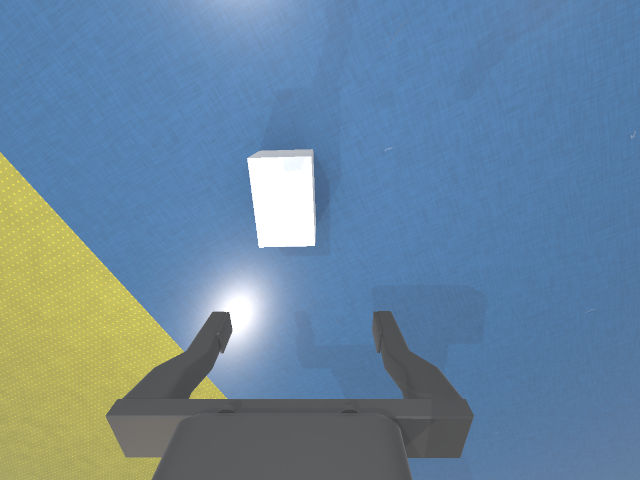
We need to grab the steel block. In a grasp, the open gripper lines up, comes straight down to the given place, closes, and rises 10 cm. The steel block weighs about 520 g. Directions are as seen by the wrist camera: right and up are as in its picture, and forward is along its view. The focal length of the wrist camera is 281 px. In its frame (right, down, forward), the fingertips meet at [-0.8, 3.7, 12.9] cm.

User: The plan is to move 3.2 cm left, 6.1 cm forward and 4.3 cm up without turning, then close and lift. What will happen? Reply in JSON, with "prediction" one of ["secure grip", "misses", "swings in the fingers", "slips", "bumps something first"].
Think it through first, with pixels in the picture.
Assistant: Open fingertips: [212, 232] and [308, 231]
Their height above the table: 1.9 cm
Way in: a finger hits the steel block at [307, 245].
Answer: {"prediction": "bumps something first"}

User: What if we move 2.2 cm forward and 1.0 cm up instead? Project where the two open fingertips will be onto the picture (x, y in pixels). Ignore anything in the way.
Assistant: [243, 291] and [365, 291]

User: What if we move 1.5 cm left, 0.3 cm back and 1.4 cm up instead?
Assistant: [194, 293] and [339, 292]

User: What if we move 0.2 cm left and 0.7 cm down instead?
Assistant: [226, 337] and [367, 336]

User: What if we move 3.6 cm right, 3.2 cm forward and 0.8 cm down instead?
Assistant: [311, 319] and [424, 319]

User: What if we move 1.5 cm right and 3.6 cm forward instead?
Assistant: [275, 303] and [385, 302]

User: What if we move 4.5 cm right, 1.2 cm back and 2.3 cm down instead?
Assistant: [330, 385] and [486, 385]

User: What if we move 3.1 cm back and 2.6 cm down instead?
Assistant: [203, 421] and [389, 421]

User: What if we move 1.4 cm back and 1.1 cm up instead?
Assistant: [220, 303] and [378, 303]
